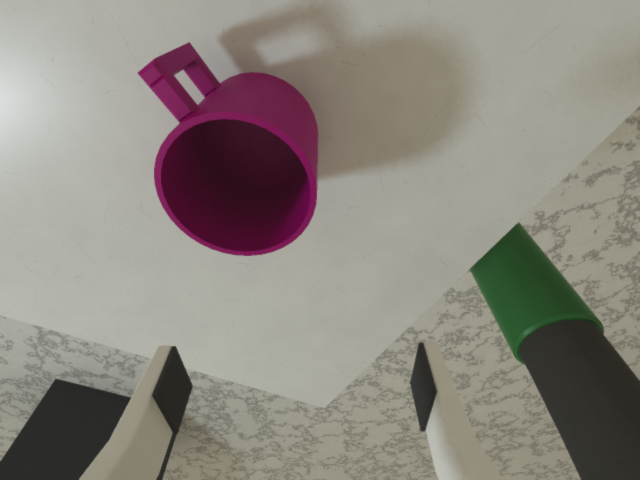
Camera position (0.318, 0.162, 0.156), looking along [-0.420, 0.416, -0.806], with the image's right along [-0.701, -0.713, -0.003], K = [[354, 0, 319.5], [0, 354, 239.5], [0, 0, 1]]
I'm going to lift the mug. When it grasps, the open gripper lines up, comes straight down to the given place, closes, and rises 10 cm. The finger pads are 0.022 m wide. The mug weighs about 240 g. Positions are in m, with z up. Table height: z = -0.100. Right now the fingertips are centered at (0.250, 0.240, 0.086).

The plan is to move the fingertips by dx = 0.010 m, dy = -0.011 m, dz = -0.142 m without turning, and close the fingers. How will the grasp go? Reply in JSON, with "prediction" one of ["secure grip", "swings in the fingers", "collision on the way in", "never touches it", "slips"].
{"prediction": "secure grip"}
